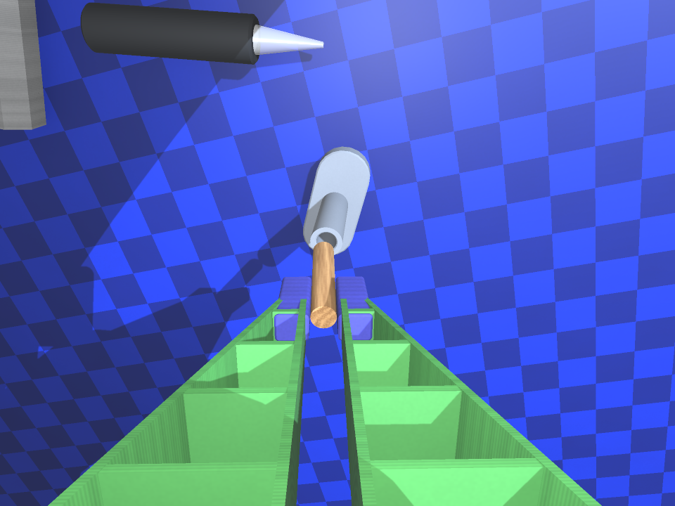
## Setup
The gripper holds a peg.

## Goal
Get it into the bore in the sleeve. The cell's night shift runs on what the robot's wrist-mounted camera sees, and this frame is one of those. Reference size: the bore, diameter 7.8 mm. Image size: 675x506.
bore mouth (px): [326, 242]
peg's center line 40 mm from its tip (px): [323, 312]
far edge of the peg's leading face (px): [321, 260]
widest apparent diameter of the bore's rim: 20 px
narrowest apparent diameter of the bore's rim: 18 px
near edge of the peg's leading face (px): [325, 241]
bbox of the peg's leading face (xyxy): [313, 241, 333, 260]
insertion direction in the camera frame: [0.08, -0.45, 0.89]
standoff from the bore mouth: 11 mm
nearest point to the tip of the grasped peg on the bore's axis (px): [323, 255]
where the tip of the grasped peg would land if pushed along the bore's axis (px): [326, 237]
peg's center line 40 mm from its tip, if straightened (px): [309, 313]
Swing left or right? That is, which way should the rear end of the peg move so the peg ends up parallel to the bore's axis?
left
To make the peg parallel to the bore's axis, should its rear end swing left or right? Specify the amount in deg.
left, 6°
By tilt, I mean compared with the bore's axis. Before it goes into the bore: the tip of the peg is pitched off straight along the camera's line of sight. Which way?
Away from the lens
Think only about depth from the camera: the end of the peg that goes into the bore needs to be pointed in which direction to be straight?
Toward the camera
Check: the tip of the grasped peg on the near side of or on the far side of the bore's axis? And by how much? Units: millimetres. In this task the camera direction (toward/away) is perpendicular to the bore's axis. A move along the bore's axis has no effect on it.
near side, 2 mm
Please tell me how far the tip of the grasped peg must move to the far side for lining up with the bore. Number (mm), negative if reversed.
2
